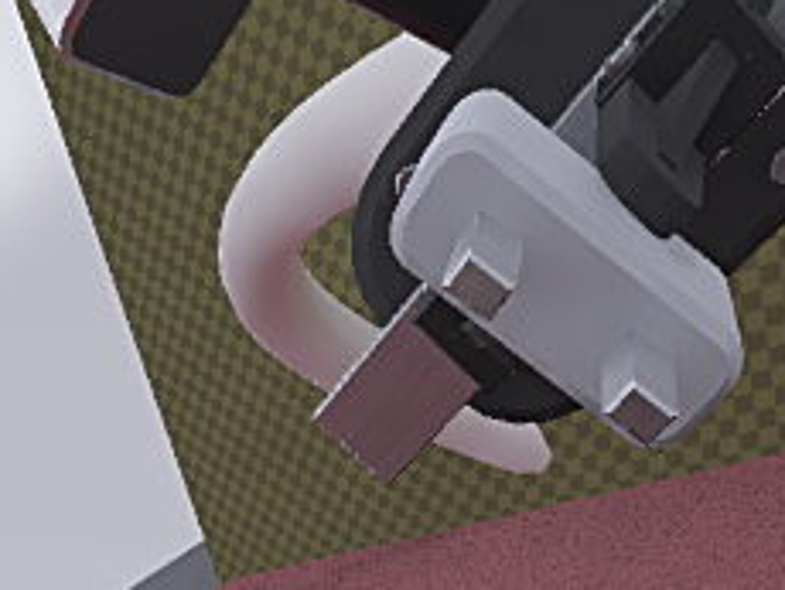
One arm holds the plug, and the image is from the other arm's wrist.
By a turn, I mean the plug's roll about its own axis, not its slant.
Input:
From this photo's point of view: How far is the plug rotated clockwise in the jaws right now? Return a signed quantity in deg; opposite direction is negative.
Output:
-5

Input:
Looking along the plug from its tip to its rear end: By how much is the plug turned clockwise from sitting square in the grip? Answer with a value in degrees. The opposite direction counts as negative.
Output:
-5
